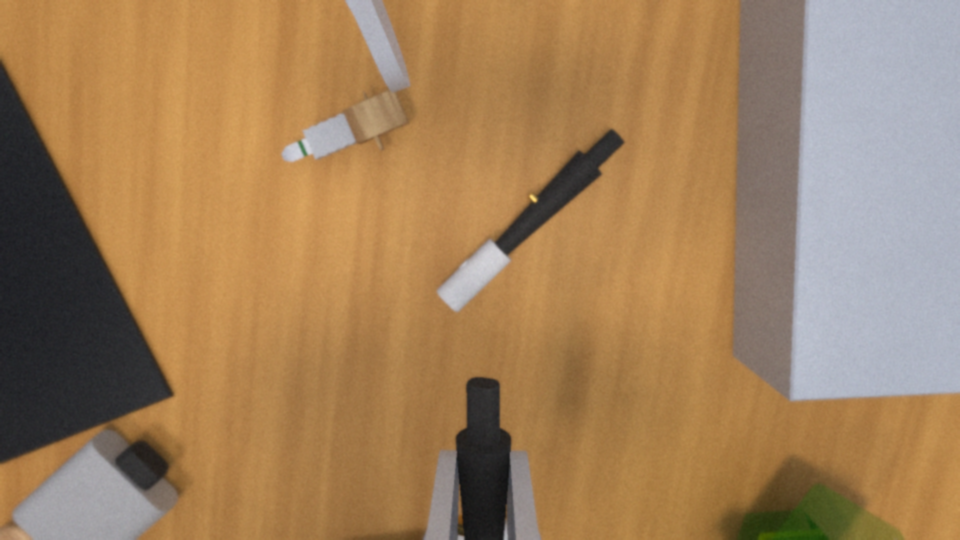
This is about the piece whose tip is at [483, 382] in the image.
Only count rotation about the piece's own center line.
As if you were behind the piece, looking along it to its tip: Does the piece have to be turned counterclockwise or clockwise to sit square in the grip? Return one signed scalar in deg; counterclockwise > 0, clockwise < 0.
-18
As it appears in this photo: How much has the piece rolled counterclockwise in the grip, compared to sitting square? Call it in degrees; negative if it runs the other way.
-18
